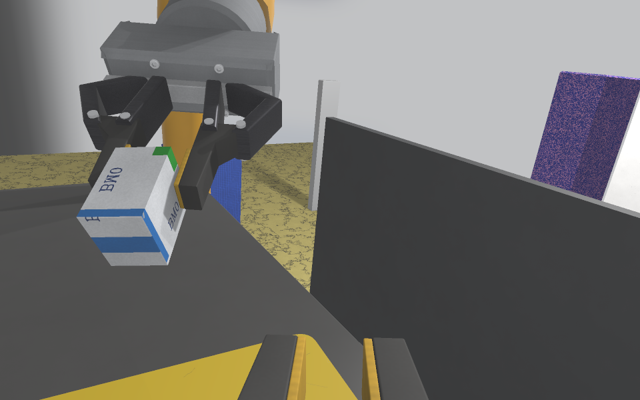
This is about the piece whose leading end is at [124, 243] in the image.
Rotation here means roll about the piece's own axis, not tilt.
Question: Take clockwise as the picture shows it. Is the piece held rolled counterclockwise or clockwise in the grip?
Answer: Counterclockwise
